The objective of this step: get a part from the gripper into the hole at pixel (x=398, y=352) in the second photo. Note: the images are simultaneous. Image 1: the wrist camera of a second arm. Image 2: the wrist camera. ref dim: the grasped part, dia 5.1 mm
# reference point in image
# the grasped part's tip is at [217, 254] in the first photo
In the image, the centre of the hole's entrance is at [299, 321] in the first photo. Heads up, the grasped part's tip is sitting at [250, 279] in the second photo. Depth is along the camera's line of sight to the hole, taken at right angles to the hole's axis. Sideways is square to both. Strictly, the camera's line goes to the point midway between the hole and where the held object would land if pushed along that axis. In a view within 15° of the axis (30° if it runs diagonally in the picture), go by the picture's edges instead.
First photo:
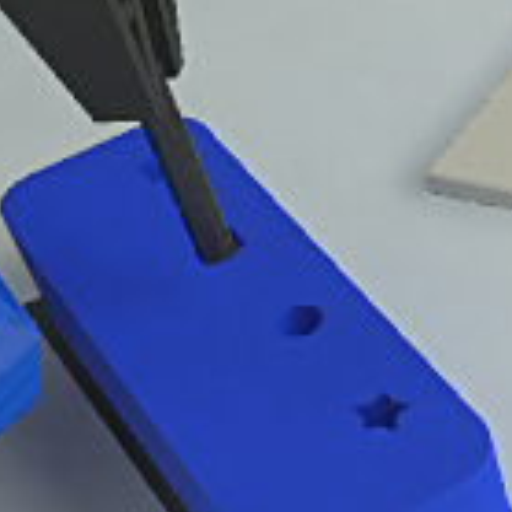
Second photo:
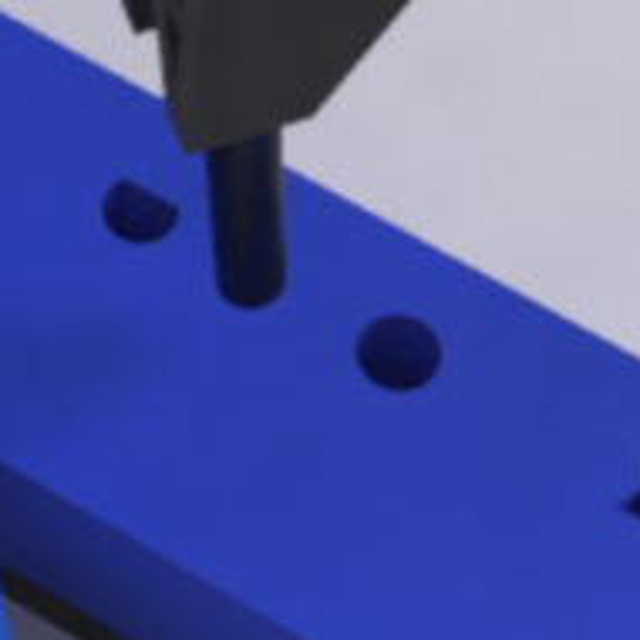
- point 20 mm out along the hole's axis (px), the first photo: [256, 203]
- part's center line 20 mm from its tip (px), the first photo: [161, 122]
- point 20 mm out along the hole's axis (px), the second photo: [448, 211]
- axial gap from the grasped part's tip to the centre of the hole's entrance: 7 mm
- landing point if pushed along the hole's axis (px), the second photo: [242, 327]
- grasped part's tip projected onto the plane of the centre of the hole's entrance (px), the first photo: [233, 295]
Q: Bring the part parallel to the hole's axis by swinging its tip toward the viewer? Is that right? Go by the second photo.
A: no
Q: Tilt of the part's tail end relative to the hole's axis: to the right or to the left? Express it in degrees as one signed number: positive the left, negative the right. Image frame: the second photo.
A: +7.8
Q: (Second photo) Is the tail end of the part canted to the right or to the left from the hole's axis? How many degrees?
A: left, 7.8°
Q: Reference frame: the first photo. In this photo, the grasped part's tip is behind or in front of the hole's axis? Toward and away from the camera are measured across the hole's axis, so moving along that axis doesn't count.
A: behind
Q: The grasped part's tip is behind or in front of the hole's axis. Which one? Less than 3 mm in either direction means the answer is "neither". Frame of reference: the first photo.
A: behind
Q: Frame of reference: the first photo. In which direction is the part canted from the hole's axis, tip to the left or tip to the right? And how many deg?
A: right, 1.5°
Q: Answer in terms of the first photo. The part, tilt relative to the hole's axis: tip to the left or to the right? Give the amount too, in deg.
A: right, 1.5°
